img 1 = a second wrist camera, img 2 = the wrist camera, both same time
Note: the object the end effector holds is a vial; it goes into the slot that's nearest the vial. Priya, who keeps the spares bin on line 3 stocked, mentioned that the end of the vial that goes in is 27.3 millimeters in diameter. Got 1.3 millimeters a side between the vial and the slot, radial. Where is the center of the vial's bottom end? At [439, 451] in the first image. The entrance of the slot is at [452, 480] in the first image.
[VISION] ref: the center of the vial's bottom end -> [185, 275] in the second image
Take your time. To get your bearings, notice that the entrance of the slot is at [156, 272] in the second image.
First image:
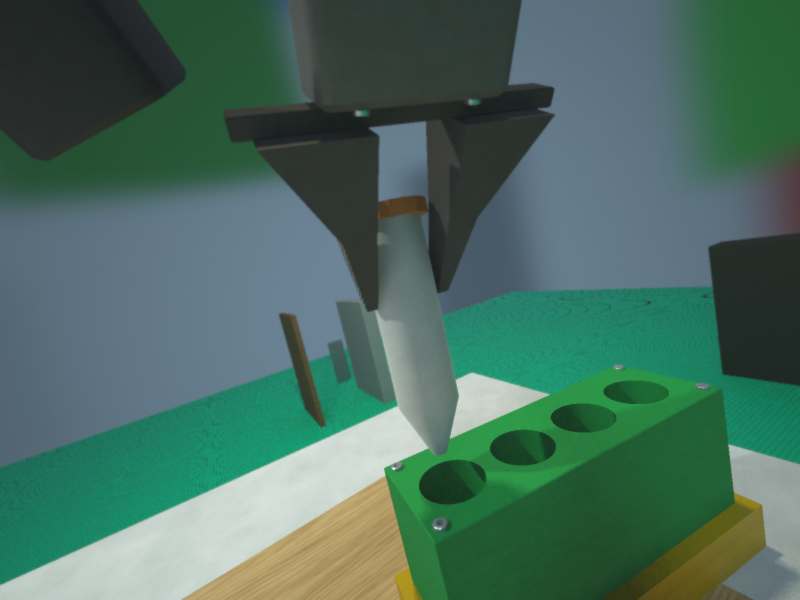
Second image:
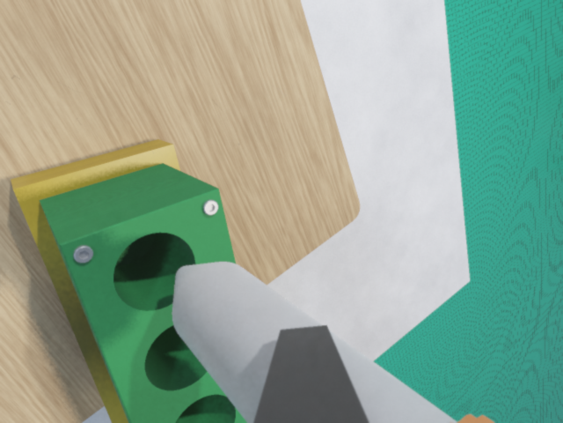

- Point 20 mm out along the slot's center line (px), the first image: [442, 438]
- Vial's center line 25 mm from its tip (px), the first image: [428, 399]
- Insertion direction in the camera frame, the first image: [0.23, 0.96, 0.13]
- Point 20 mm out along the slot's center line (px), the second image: [176, 293]
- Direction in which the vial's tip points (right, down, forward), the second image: [-0.55, -0.24, 0.80]
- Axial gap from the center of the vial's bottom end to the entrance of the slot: 10.7 mm
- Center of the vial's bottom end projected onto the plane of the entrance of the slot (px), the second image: [174, 264]
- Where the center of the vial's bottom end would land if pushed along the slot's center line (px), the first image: [444, 472]

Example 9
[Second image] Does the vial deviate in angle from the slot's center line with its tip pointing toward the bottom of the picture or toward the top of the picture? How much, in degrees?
0°

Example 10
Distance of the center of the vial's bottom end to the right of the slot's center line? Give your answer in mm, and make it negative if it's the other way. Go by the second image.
6.7

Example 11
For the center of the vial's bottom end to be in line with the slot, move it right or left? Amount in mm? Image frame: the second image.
6.7 mm left

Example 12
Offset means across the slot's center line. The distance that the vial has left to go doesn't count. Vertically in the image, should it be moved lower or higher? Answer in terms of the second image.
Lower

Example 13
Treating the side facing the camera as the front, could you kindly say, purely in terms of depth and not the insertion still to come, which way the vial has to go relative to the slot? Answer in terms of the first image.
Toward the front

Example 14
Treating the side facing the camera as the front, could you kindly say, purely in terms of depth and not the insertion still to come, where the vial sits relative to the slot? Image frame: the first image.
Behind it
